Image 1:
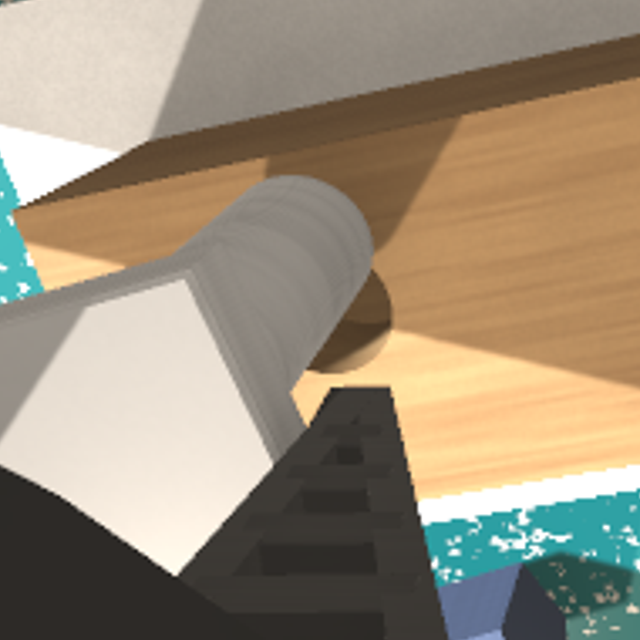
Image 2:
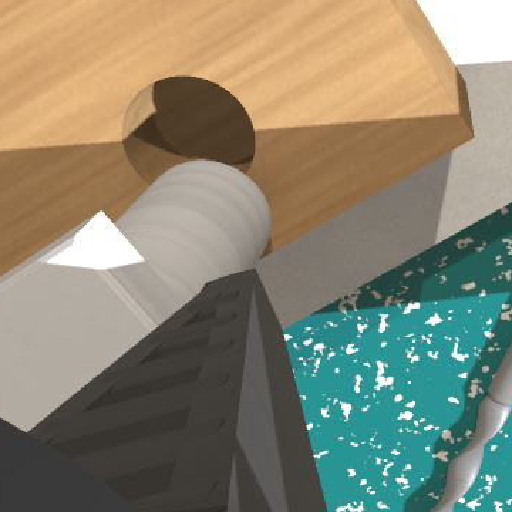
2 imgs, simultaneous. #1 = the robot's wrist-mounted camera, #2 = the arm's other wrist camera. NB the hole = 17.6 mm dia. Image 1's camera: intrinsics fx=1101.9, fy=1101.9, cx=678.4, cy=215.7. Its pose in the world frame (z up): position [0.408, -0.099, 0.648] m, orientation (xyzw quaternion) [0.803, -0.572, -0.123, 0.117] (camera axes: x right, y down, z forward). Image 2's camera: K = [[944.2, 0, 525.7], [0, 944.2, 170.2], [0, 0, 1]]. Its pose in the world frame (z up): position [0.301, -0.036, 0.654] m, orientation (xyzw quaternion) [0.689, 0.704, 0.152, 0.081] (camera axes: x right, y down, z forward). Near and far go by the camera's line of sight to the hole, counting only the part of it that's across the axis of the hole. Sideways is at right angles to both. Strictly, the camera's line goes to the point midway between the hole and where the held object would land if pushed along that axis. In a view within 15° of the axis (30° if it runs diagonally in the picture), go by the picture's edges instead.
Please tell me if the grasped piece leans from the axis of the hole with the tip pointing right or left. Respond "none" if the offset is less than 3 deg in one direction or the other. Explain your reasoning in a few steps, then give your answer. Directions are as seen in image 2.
Tip at [211, 214]
30 mm back along its center line: [131, 322]
If it were straight, that would be at [150, 319]
The difference has a component of 19.3 px left
At about 9.73 px/mm, that's 19.3 / 9.73 = 2.0 mm
Its tail end leans asin(2.0 / 30) = 4° that way, so its tip points right
Answer: Right
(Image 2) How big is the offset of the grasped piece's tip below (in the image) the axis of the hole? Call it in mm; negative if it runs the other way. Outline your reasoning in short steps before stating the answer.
Tip at [211, 214], hole at [189, 139]
Gap along the axis ≈ 3.3 mm
Pushed straight in, it lands at [216, 205]
Its miss has a component of 67.9 px down in the image
Scale that way ≈ 6.91 px/mm
Offset = 67.9 / 6.91 = 9.8 mm
Answer: 9.8
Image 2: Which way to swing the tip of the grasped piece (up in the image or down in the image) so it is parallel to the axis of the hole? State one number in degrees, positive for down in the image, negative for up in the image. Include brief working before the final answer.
Tip at [211, 214]
30 mm back along its center line: [131, 322]
If it were straight, that would be at [150, 319]
The difference has a component of 3.1 px down in the image
At about 8.5 px/mm, that's 3.1 / 8.5 = 0.4 mm
Its tail end leans asin(0.4 / 30) = 1° that way, so its tip points up in the image
Answer: 1
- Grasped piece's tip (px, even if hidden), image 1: [303, 240]
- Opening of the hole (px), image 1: [321, 309]
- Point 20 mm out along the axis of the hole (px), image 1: [251, 387]
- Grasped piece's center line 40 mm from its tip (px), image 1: [148, 415]
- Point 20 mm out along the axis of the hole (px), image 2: [147, 189]
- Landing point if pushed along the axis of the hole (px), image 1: [314, 230]
